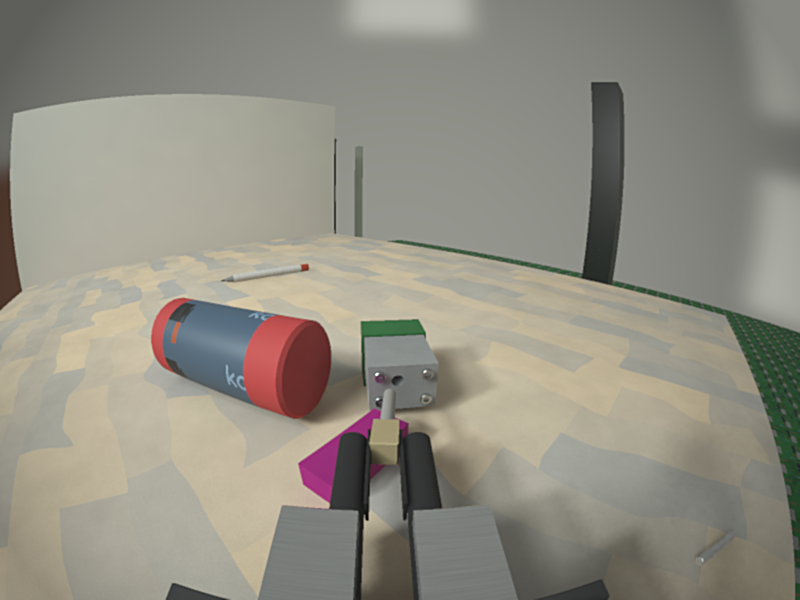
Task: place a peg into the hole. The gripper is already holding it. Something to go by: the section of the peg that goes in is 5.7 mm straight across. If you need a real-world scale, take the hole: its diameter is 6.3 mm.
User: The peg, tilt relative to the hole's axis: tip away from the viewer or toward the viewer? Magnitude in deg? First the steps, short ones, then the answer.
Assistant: If it were straight, the peg would be seen about 35° from end-on
It's seen about 27° from end-on
Its rear end leans 35 - 27 = 8° toward the viewer, so its tip points away from the viewer
Answer: Away, 8°
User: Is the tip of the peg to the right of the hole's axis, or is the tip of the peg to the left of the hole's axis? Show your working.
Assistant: Tip at (389, 394), hole at (397, 380)
Gap along the axis ≈ 10.9 mm
Pushed straight in, it lands at (387, 382)
Its miss has a component of 10.6 px to the left
Scale that way ≈ 2.04 px/mm
Offset = 10.6 / 2.04 = 5.2 mm
Answer: Left
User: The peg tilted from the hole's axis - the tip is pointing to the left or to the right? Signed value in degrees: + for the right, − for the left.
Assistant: 8
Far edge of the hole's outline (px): (399, 385)
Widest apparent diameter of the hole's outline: 13 px
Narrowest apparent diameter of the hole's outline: 11 px
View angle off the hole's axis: 33°
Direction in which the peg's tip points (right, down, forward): [0.02, -0.19, 0.98]
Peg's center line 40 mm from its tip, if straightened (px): (403, 453)
